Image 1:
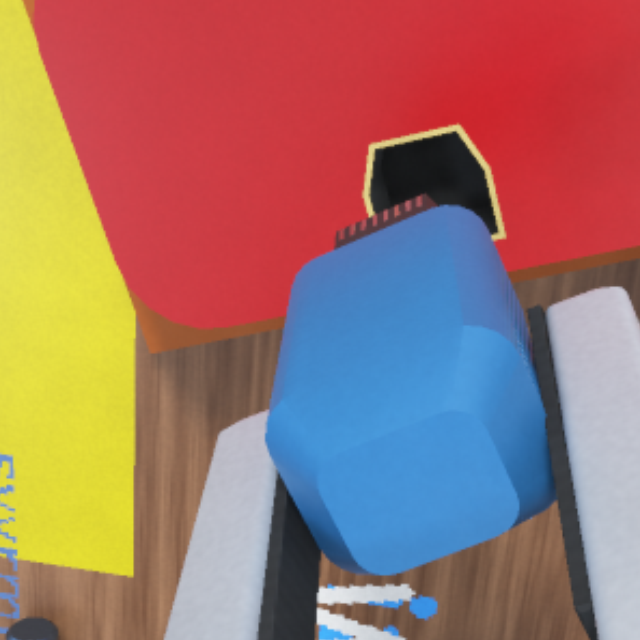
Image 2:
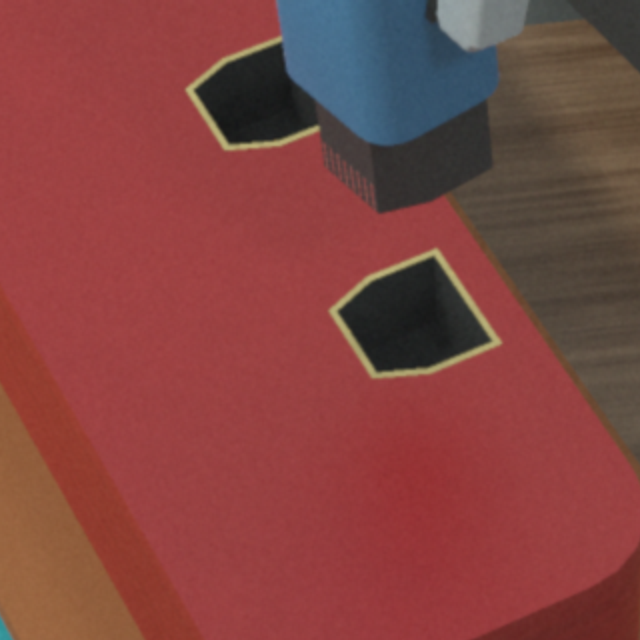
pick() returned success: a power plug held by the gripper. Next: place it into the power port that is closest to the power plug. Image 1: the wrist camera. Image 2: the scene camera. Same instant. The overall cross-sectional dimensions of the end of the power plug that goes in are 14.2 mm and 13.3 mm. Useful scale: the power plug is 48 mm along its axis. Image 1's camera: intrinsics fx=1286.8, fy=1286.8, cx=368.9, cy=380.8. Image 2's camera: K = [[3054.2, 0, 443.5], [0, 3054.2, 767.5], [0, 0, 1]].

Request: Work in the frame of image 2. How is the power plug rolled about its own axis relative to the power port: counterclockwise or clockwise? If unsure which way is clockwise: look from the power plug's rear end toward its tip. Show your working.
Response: Across its tip, its midline runs from (351, 192) to (453, 136)
Matched to the power port, that would run from (346, 186) to (458, 141)
So it's rolled about 9° counterclockwise
Answer: counterclockwise
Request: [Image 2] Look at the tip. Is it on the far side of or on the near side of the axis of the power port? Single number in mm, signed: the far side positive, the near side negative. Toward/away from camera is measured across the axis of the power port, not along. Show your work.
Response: Image 2: tip at (402, 164), power port at (410, 320)
Image 1: tip at (406, 268), power port at (428, 193)
Let g be the gap along the axis, d the offset away from image 2's camera, and s the offset to the right in image 2
s ≈ 0.0 mm
In image 2 it looks 16.3 mm out along the axis: 0.64 g + 0.77 d = 16.3
In image 1 it looks 0.0 mm across the axis (right is positive): 1.0 d + 0.08 s = 0.0
Solving: g = 25.5 mm, d = 0.0 mm
Answer: 0.0
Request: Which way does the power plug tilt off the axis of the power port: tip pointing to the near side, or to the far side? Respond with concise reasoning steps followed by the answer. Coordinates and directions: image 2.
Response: Tip at (402, 164)
20 mm back along its center line: (384, 10)
If it were straight, that would be at (396, 25)
The difference has a component of 16.6 px to the far side
At about 7.19 px/mm, that's 16.6 / 7.19 = 2.3 mm
Its rear end leans asin(2.3 / 20) = 7° that way, so its tip points to the near side
Answer: near side
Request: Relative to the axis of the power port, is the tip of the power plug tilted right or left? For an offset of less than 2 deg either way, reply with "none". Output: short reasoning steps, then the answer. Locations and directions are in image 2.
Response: Tip at (402, 164)
20 mm back along its center line: (384, 10)
If it were straight, that would be at (396, 25)
The difference has a component of 11.5 px left
At about 9.96 px/mm, that's 11.5 / 9.96 = 1.2 mm
Its rear end leans asin(1.2 / 20) = 3° that way, so its tip points right
Answer: right
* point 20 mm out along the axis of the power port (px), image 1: (411, 250)
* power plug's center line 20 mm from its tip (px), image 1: (410, 341)
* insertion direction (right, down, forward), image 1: [0.13, -0.44, 0.89]
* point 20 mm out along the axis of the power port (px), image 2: (404, 198)
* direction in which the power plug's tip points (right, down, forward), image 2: [0.08, 0.62, 0.78]
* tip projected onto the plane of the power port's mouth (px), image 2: (410, 320)
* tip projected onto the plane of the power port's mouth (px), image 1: (428, 193)
